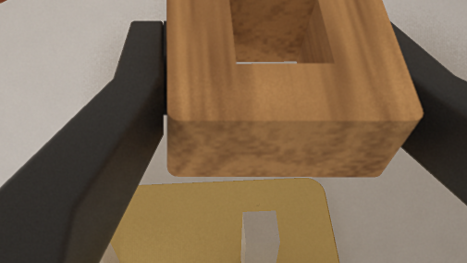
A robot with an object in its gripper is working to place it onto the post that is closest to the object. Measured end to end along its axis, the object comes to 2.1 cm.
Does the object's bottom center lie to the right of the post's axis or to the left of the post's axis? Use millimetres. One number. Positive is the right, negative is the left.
-3.1
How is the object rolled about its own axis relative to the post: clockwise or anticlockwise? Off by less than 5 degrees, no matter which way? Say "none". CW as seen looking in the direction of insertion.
none
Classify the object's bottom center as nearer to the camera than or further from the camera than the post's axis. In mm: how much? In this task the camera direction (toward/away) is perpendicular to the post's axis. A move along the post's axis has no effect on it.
Nearer, 1.6 mm
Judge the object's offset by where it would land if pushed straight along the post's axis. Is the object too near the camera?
Yes
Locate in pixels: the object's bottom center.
(262, 92)
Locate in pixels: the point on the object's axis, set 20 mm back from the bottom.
(278, 31)
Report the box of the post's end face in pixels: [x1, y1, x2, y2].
[242, 210, 280, 243]
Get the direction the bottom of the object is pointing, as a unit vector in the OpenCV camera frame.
[0.03, 0.59, 0.81]
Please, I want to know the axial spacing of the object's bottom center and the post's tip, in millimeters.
80.4 mm
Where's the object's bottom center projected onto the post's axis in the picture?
(276, 87)
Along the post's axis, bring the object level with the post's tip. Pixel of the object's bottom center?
(251, 229)
